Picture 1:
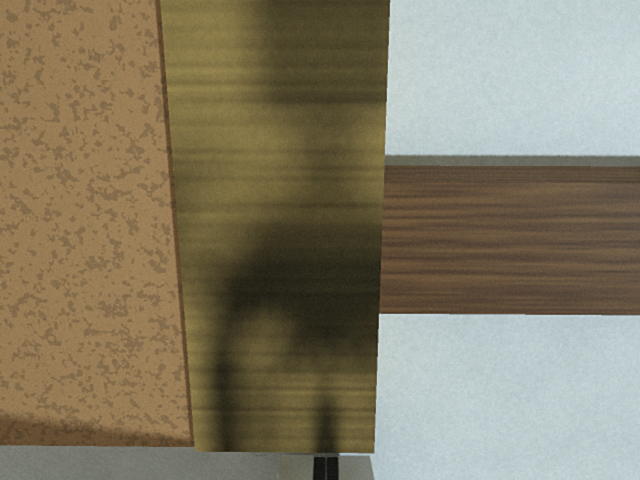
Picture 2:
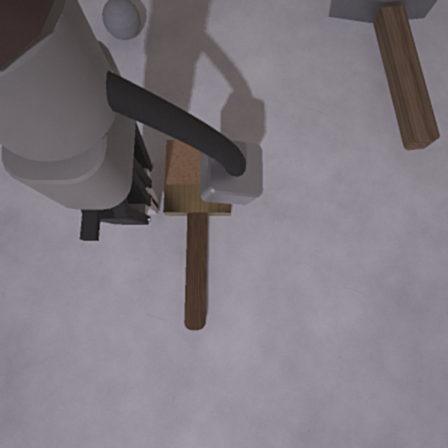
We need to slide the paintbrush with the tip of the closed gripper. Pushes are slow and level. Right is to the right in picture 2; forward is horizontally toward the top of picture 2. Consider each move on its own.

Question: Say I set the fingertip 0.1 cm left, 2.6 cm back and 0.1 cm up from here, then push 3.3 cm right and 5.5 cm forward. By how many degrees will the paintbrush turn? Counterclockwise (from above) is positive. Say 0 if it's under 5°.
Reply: -24

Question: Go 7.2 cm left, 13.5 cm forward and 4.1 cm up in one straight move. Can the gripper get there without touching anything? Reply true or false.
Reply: true

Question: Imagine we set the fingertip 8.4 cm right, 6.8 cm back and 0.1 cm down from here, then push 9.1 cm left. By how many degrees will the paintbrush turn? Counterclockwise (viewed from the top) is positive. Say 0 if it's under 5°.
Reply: -41

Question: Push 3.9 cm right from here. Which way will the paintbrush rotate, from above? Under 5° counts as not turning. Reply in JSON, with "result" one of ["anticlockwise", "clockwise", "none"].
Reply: {"result": "none"}

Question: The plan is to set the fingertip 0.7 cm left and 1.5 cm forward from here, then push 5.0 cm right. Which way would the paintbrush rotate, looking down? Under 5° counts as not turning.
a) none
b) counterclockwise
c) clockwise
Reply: c

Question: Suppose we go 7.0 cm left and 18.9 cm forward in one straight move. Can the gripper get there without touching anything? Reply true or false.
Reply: true

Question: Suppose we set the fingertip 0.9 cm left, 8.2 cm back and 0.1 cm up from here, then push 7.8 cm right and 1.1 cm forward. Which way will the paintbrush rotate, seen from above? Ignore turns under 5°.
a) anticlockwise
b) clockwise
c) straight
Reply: a

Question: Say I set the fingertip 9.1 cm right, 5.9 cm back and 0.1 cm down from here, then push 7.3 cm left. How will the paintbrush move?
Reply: It slides, and turns clockwise by about 30° (seen from above).
